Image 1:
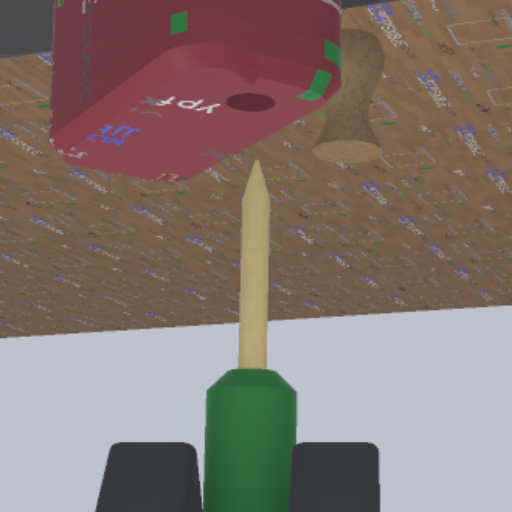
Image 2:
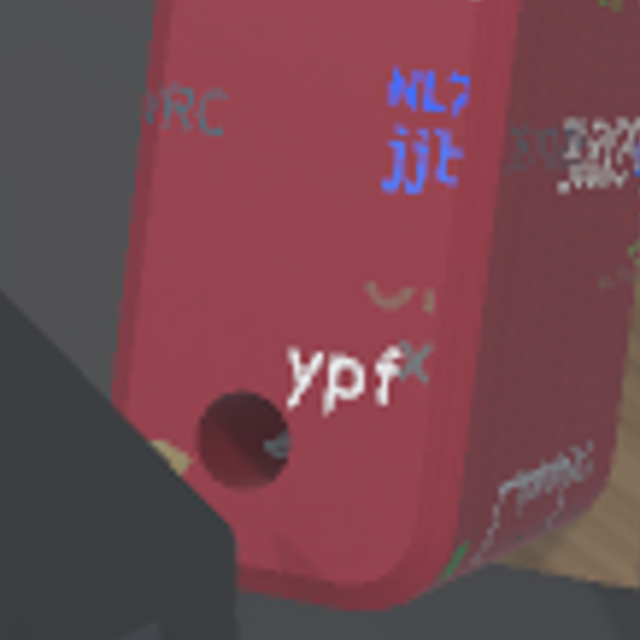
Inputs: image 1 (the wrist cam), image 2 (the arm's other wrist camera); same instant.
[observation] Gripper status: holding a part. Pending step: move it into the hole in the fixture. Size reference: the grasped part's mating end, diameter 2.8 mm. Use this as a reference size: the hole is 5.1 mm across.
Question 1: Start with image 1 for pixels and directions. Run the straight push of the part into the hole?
Yes. It's lined up and straight, so slide it straight in.
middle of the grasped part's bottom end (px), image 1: (257, 160)
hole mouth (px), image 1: (250, 102)
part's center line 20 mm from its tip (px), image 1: (252, 356)
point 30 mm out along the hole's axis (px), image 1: (246, 395)
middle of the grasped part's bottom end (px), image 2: (186, 459)
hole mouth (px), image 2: (243, 441)
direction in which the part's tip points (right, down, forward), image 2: [0.39, 0.00, 0.92]
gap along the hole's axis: 6 mm
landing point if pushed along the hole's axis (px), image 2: (231, 446)
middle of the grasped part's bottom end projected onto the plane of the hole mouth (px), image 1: (257, 102)
